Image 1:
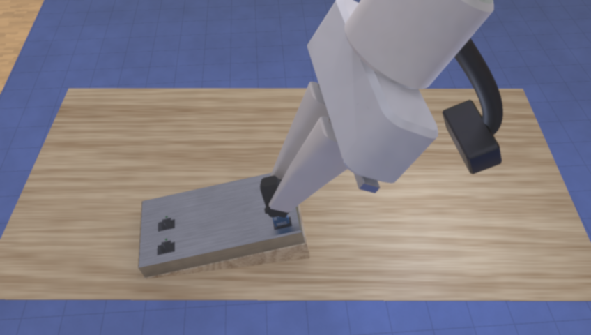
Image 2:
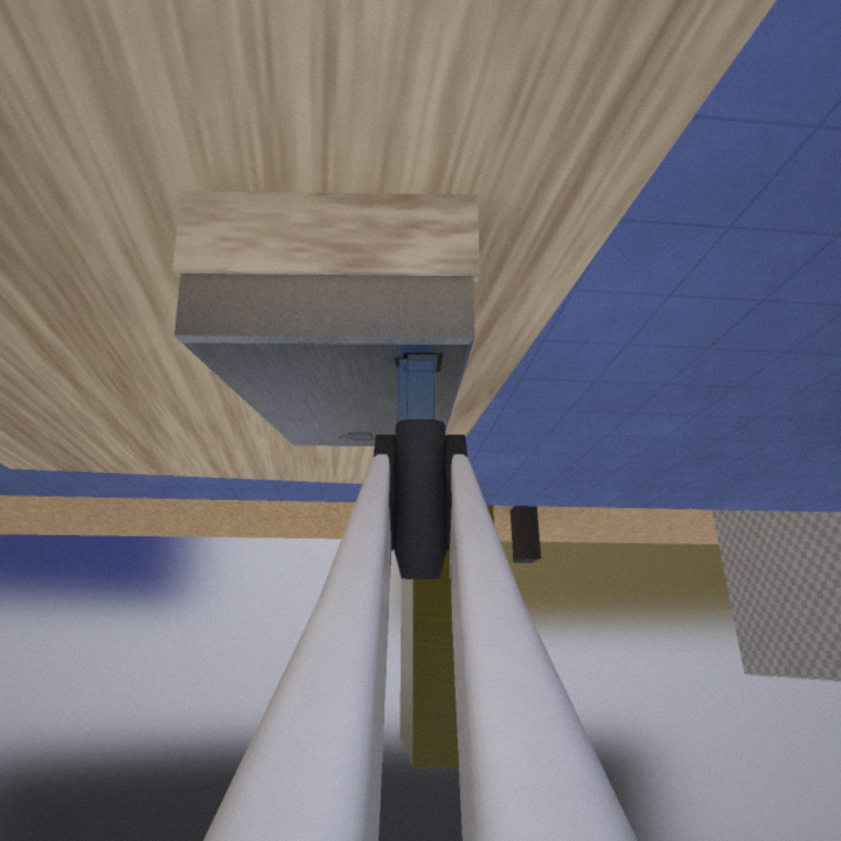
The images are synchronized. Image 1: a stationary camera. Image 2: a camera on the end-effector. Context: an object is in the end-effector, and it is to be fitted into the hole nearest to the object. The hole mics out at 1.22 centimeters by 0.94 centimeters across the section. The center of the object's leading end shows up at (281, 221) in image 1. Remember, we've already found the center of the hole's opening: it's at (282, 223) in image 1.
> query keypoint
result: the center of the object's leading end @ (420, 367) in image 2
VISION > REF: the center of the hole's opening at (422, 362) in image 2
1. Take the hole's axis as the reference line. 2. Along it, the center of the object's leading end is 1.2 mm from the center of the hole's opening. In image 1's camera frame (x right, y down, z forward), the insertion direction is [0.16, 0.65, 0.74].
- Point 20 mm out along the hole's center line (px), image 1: (277, 208)
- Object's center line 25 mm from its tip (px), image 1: (275, 202)
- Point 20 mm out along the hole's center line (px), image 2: (422, 441)
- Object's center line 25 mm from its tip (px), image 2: (420, 466)
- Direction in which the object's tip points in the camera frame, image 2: [0.00, -0.97, 0.22]
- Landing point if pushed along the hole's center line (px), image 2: (420, 363)
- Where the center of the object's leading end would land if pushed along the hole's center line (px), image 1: (281, 222)

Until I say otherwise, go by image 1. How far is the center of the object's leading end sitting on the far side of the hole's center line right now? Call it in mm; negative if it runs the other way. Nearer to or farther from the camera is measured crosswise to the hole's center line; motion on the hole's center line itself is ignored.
1

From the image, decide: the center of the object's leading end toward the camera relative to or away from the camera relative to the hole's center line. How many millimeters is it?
1 mm away
